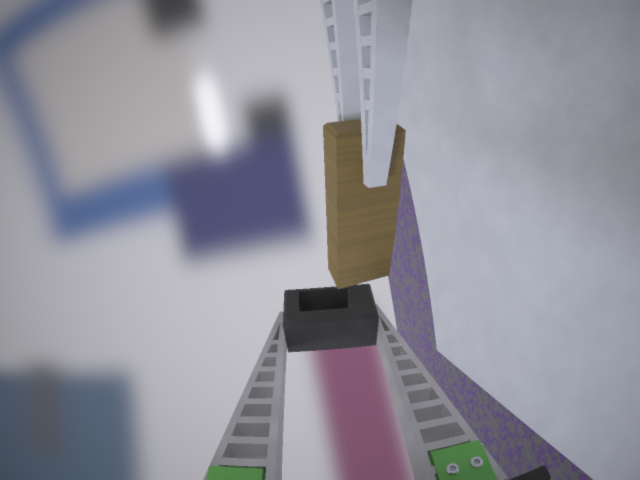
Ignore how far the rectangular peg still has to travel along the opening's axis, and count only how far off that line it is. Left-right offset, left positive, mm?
-15.6 mm
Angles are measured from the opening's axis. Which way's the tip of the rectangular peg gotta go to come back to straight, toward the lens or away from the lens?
Toward
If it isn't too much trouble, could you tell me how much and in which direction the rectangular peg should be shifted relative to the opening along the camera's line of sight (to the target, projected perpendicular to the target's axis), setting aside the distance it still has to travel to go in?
2.1 mm away from the camera
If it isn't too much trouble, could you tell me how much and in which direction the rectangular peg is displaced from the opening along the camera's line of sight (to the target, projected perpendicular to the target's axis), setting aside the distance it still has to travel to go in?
2.1 mm toward the camera
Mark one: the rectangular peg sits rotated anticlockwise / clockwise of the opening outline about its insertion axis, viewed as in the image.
anticlockwise
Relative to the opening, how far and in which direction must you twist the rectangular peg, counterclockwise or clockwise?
Twist it 13.3° clockwise.
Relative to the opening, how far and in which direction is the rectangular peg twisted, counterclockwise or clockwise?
It's twisted 13.3° counterclockwise.
